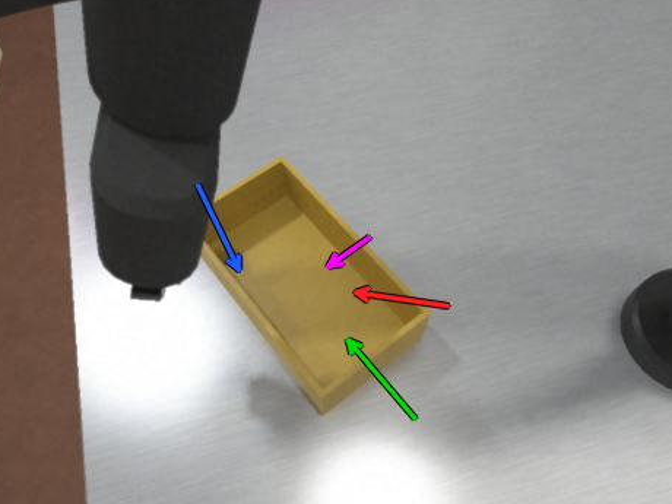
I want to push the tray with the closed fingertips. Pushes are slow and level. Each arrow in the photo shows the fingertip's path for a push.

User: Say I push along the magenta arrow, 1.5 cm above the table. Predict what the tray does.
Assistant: It slides along with almost no turn.
